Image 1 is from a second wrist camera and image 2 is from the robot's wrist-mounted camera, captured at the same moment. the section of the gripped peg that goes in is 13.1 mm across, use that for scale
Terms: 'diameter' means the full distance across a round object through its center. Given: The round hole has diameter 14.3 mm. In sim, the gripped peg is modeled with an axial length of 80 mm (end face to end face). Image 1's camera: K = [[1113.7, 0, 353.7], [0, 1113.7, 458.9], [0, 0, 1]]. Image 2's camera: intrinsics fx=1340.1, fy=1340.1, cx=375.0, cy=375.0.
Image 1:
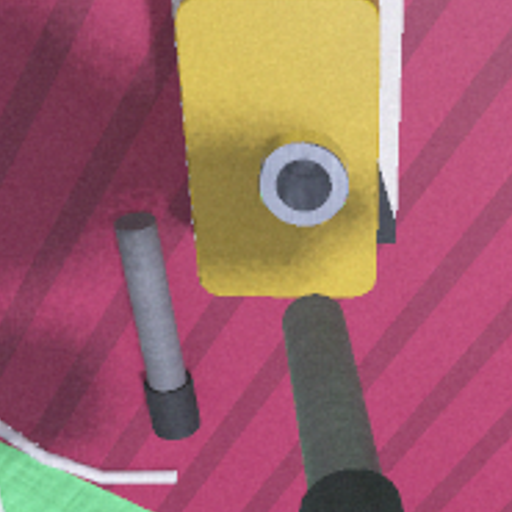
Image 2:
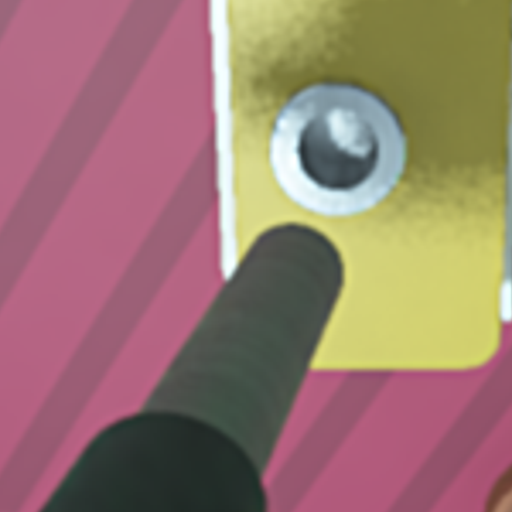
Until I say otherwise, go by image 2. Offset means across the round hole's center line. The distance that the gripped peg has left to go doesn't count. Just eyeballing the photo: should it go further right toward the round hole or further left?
It should go further right.

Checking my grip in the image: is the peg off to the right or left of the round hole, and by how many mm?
Left, 4 mm

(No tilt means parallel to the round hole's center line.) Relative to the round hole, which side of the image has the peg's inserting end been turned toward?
Right
